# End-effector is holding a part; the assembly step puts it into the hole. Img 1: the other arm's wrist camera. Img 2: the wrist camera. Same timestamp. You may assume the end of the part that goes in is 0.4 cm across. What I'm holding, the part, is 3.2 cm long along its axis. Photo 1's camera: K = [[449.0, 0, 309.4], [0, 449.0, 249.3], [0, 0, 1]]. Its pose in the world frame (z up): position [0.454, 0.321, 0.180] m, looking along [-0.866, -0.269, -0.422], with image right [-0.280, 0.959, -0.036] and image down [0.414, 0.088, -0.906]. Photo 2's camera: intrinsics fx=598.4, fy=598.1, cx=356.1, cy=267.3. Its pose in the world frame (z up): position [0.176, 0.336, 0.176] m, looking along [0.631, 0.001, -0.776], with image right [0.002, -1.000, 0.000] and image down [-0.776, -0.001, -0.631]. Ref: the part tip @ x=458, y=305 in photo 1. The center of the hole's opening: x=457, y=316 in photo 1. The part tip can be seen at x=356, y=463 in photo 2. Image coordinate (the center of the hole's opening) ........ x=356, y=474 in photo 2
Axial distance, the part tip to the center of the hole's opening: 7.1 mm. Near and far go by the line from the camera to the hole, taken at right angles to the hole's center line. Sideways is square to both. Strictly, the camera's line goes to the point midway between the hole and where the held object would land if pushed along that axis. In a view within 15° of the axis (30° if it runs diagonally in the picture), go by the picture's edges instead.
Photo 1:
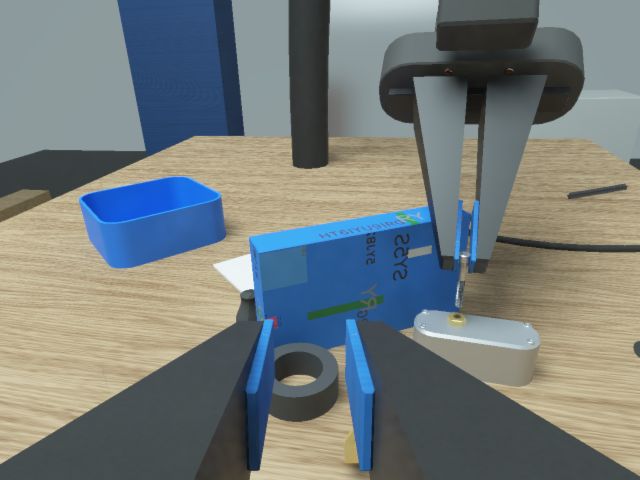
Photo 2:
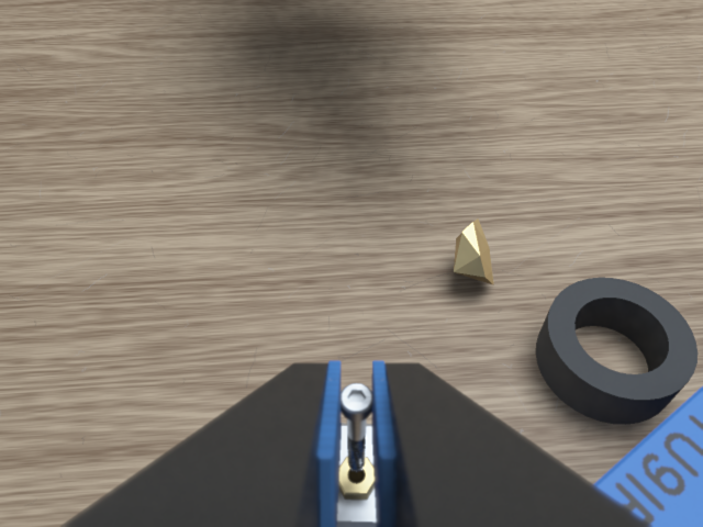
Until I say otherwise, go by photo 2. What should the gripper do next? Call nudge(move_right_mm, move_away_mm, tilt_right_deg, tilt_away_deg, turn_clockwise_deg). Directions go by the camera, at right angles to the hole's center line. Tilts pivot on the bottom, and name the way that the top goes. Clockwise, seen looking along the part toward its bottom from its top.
nudge(0.0, -0.1, 0, 0, 0)
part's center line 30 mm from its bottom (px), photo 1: x=464, y=257
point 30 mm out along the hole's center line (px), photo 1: x=462, y=269
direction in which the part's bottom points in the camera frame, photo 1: [0.04, 0.91, 0.42]
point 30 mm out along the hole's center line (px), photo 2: x=356, y=419
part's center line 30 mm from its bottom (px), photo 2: x=356, y=402
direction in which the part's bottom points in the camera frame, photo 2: [0.00, 0.63, 0.78]
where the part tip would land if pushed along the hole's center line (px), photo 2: x=356, y=474
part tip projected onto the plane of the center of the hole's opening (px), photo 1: x=457, y=316
